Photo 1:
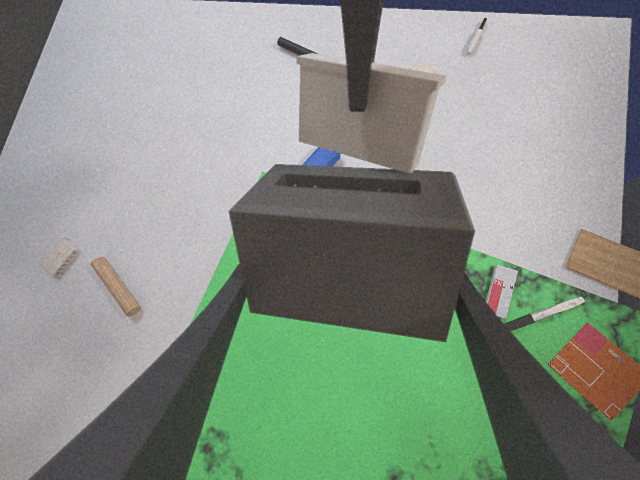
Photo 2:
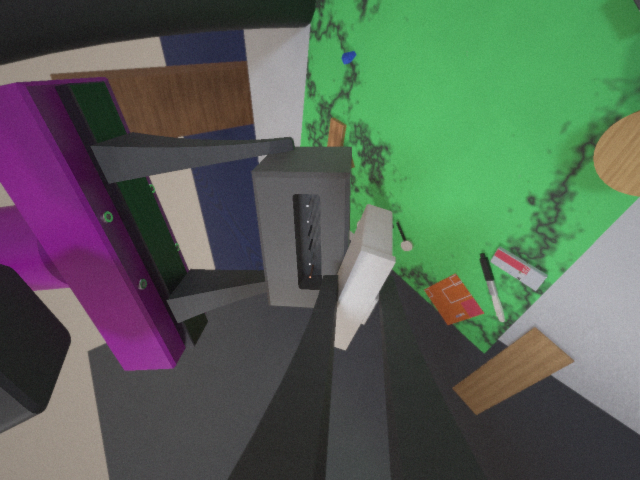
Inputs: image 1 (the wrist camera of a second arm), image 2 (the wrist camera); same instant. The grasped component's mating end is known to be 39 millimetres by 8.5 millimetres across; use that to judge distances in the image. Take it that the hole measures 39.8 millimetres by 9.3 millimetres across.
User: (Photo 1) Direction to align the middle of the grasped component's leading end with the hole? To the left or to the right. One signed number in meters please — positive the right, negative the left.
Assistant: -0.0026

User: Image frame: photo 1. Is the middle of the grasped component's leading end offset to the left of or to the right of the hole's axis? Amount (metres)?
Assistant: right, 0.0026 m

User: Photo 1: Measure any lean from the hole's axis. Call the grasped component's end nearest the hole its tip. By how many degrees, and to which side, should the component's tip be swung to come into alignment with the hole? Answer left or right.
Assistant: 6.1 degrees, right

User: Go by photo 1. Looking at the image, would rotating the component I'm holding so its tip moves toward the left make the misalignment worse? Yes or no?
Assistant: Yes

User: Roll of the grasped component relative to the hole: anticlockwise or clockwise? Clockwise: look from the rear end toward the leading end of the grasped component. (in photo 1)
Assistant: clockwise

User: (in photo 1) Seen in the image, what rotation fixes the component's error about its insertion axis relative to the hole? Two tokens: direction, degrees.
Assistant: anticlockwise 17.2

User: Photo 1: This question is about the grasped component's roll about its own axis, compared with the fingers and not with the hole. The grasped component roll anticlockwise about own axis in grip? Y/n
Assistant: no

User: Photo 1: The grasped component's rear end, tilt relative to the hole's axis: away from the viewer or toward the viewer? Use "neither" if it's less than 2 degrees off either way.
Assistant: toward

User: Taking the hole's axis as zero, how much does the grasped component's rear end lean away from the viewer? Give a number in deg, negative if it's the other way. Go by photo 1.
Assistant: -5.6

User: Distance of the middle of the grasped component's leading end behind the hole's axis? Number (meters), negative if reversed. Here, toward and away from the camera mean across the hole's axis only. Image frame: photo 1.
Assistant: 0.0181

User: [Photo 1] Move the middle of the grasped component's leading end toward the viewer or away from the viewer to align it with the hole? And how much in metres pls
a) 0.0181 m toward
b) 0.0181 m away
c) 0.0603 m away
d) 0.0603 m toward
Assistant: a
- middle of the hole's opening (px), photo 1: [346, 183]
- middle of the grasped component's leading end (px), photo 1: [355, 152]
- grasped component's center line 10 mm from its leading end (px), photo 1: [360, 121]
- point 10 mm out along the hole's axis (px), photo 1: [346, 147]
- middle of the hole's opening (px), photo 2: [308, 245]
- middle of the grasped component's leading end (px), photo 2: [359, 252]
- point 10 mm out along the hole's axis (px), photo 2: [304, 261]
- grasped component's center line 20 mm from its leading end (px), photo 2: [353, 294]
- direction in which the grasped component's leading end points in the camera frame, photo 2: [0.18, -0.57, 0.80]
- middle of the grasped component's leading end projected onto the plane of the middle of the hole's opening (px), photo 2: [359, 248]
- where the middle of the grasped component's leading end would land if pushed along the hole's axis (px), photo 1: [355, 161]
